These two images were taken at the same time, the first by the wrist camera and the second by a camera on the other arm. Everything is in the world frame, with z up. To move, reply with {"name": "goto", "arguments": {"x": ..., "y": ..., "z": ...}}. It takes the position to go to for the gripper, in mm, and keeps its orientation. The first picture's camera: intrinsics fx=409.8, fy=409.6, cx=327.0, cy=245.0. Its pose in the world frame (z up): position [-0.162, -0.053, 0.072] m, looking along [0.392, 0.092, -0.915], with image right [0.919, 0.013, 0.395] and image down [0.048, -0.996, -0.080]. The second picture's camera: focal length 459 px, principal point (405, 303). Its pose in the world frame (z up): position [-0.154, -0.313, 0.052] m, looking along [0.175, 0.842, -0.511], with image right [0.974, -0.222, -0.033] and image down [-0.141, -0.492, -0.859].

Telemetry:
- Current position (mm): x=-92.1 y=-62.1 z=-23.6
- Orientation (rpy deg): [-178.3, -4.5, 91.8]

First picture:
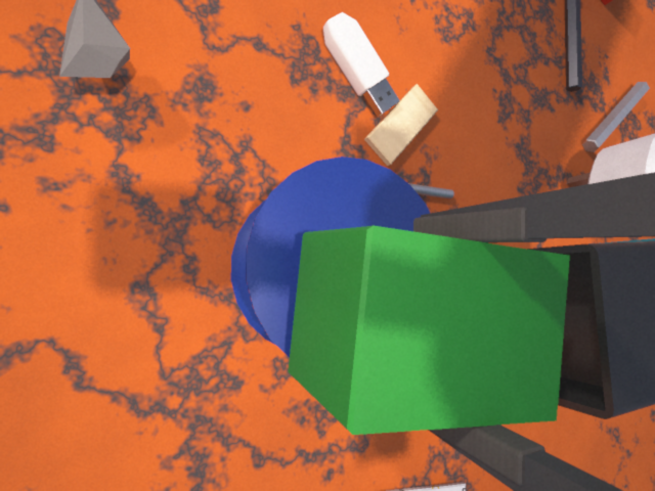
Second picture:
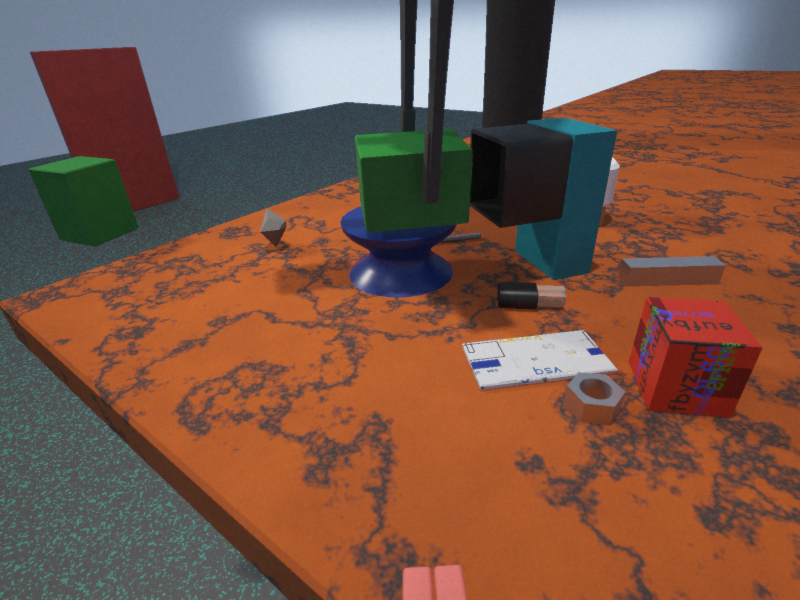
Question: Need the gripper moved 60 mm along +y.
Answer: {"name": "goto", "arguments": {"x": -92.1, "y": -2.1, "z": -23.6}}
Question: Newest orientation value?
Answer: [-178.3, -4.5, 91.8]
